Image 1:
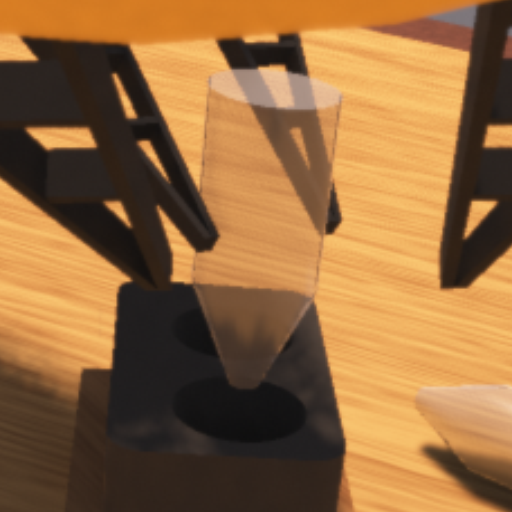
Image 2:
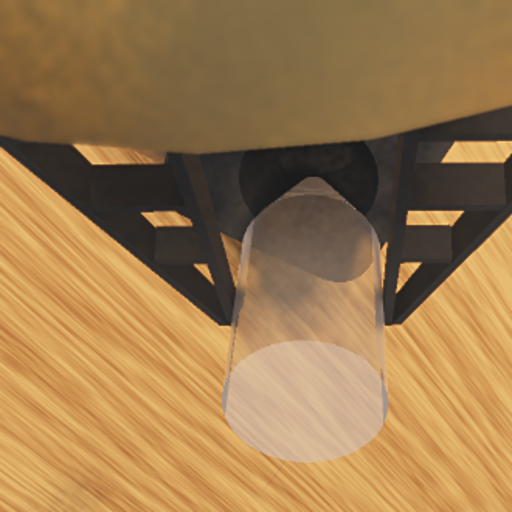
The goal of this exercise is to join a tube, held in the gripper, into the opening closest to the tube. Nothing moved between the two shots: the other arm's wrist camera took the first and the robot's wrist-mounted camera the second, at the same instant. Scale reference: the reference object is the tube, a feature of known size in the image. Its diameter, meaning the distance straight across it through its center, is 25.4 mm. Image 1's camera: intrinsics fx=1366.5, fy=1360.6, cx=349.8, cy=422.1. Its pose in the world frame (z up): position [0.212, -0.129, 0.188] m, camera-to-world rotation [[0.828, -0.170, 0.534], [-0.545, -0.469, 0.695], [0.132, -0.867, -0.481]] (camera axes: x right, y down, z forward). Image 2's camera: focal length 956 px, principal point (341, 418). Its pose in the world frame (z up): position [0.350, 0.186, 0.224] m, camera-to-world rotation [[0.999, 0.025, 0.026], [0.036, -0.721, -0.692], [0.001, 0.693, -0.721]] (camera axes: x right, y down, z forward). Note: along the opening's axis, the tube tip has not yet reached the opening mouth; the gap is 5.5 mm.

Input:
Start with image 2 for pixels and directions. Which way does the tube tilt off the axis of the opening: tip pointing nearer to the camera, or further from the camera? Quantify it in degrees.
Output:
0°
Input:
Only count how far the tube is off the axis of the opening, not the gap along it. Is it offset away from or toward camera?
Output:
Toward
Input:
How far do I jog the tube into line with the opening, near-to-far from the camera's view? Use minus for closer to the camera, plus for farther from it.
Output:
+1 mm
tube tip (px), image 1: (244, 382)
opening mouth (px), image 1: (239, 408)
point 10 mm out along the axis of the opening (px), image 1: (244, 366)
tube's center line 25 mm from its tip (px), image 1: (255, 272)
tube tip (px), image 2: (313, 190)
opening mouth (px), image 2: (308, 181)
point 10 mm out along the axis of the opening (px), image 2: (307, 207)
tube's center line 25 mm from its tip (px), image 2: (310, 262)
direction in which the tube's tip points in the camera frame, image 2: [0.00, -0.69, 0.72]
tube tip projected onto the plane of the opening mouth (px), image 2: (314, 176)
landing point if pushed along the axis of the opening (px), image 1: (241, 404)
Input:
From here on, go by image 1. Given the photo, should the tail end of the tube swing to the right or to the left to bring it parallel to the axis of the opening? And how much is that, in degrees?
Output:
0°
